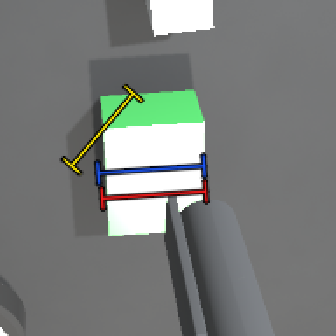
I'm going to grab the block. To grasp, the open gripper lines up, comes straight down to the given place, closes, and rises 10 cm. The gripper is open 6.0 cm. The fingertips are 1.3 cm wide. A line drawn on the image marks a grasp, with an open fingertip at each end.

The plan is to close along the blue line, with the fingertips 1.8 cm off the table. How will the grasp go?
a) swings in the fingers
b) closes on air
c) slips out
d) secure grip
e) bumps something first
d
